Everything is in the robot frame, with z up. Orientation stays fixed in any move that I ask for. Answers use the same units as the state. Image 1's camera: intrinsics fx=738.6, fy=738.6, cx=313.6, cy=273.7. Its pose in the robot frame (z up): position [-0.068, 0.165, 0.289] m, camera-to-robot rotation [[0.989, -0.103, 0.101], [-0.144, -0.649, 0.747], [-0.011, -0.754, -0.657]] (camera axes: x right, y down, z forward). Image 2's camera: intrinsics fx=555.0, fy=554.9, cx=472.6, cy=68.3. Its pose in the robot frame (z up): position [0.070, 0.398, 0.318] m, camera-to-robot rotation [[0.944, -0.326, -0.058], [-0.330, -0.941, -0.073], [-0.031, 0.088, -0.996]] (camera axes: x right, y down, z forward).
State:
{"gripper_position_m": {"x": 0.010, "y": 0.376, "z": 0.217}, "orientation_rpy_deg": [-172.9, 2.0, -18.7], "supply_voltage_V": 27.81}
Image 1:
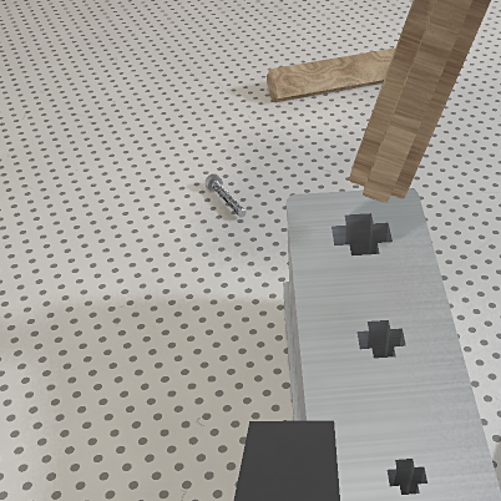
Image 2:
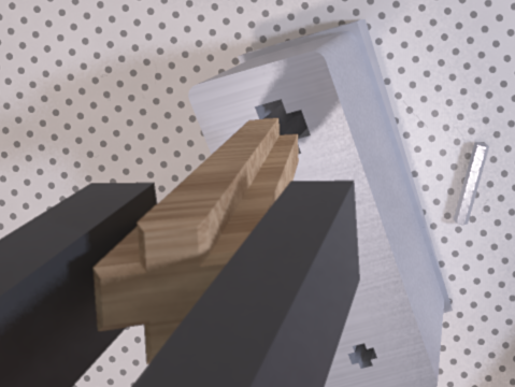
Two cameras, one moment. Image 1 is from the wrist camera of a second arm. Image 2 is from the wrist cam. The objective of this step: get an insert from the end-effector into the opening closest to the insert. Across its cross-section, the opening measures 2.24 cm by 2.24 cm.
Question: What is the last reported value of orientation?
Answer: [-172.9, 2.0, -18.7]
